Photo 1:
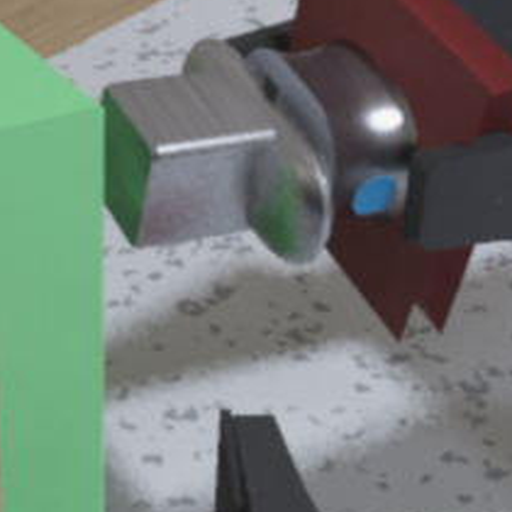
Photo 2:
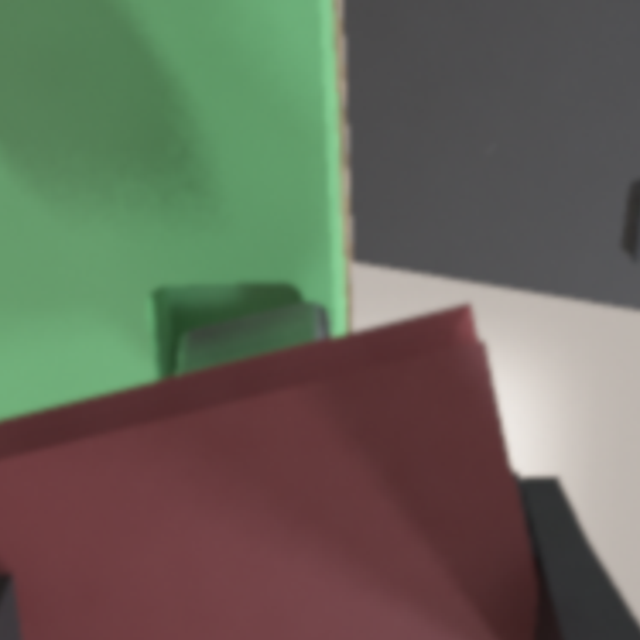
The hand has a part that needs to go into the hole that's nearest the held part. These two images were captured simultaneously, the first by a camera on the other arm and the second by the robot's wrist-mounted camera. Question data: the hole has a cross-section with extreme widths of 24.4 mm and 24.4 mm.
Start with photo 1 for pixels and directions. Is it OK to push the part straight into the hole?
No. Tilt the part's back end 5.1° toward the top of the picture, pivoting on its tip. Turn it 11.3° clockwise, as seen from its back end. Move the part 3.5 mm toward the top of the picture and 5.6 mm to the far side. Then guide it straight in.

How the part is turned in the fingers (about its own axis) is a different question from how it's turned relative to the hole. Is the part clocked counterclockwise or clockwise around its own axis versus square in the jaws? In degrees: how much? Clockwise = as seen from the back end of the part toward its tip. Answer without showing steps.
Counterclockwise, 13.6°
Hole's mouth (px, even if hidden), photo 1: (58, 161)
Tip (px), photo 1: (119, 167)
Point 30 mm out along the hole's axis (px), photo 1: (203, 125)
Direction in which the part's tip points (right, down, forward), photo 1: [-0.92, 0.16, -0.36]
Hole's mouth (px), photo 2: (229, 352)
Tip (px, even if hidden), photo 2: (268, 378)
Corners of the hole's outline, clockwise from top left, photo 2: (143, 286), (303, 280), (310, 414), (160, 419)
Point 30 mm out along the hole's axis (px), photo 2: (214, 462)
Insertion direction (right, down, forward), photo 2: [0.00, -0.50, 0.87]
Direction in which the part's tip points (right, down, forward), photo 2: [-0.07, -0.44, 0.89]
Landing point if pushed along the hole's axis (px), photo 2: (271, 349)
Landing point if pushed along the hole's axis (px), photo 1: (75, 177)

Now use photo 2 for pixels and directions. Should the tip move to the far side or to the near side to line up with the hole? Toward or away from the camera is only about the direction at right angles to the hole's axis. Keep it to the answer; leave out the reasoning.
Far side

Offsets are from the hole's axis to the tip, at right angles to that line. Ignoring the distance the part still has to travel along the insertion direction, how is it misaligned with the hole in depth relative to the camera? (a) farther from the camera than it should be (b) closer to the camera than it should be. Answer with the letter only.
b

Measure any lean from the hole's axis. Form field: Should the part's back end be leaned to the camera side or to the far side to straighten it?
The back end should be leaned 4.1° to the far side.

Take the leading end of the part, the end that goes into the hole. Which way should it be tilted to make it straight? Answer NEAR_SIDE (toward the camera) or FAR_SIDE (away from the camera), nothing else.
NEAR_SIDE
